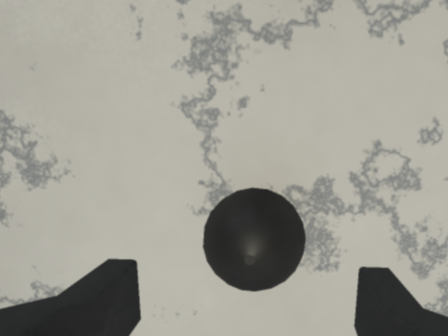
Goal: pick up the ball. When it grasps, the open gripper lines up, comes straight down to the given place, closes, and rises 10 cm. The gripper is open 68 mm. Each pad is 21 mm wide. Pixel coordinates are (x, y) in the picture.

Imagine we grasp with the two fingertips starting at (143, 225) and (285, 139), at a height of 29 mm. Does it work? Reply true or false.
false
